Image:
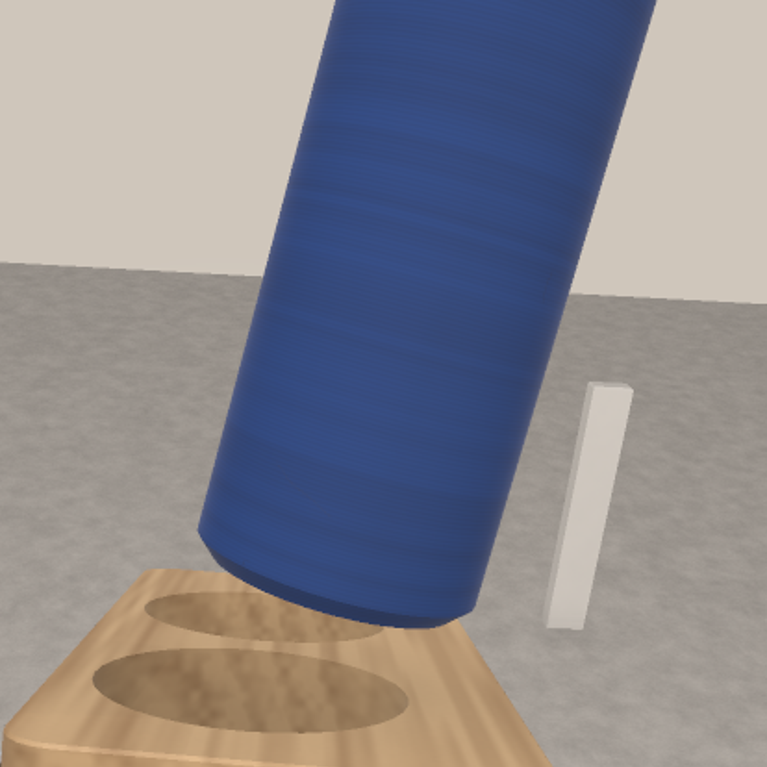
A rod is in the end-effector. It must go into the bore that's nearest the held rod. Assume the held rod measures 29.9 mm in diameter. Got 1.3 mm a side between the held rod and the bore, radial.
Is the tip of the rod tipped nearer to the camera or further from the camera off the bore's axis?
further
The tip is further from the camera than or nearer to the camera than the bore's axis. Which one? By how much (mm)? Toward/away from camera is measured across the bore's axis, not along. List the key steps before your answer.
Tip at (331, 580), bore at (251, 685)
Gap along the axis ≈ 11.1 mm
Pushed straight in, it lands at (322, 685)
Its miss has a component of 6.0 px further from the camera
Scale that way ≈ 2.43 px/mm
Offset = 6.0 / 2.43 = 2.5 mm
Answer: further, 2.5 mm
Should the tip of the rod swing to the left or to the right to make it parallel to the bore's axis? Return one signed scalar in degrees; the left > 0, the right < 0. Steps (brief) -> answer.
Tip at (331, 580)
50 mm back along its center line: (464, 104)
If it were straight, that would be at (370, 97)
The difference has a component of 91.4 px to the right
At about 9.96 px/mm, that's 91.4 / 9.96 = 9.2 mm
Its tail end leans asin(9.2 / 50) = 11° that way, so its tip points to the left
Answer: -11
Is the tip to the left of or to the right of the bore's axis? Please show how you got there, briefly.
Tip at (331, 580), bore at (251, 685)
Gap along the axis ≈ 11.1 mm
Pushed straight in, it lands at (322, 685)
Its miss has a component of 71.2 px to the right
Scale that way ≈ 9.61 px/mm
Offset = 71.2 / 9.61 = 7.4 mm
Answer: right
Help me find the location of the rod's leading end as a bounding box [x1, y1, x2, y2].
[211, 539, 450, 628]
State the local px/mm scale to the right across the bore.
9.7
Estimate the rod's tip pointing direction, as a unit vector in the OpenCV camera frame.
[-0.26, 0.96, 0.14]
